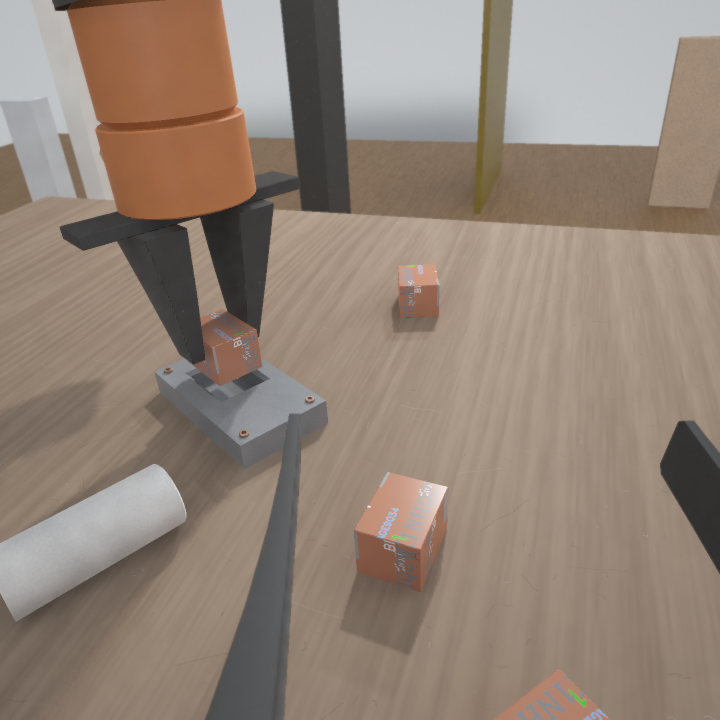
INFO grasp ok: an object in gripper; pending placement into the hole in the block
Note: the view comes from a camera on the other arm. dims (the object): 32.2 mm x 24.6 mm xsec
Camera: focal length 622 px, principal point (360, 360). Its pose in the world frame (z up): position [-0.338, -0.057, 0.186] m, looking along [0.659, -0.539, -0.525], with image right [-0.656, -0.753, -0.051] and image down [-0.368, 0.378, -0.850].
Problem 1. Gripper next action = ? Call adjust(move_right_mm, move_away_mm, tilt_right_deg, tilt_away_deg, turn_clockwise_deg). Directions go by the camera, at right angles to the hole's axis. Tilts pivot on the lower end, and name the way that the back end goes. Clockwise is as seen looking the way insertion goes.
adjust(-0.1, 0.3, 0, 0, 0)
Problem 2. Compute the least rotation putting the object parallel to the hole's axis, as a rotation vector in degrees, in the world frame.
[0, 0, 0]
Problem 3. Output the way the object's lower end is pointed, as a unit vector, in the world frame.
[0.00, 0.00, -1.00]
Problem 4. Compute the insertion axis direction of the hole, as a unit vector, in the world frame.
[0.00, 0.00, -1.00]
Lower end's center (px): (224, 364)
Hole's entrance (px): (226, 376)
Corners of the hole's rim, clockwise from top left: (189, 373), (231, 355), (264, 378), (221, 399)
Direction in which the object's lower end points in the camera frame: [0.05, 0.85, 0.52]
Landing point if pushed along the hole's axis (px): (227, 376)
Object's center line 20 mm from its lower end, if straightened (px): (218, 330)
